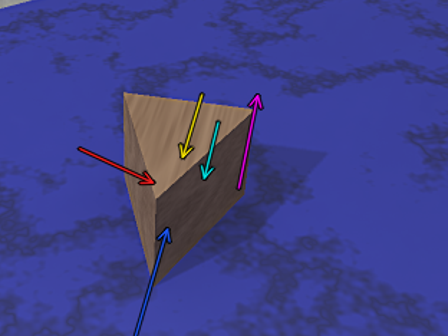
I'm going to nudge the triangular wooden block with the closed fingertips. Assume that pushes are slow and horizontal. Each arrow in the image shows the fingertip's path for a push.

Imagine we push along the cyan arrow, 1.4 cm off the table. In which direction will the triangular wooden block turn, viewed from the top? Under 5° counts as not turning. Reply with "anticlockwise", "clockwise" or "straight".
clockwise
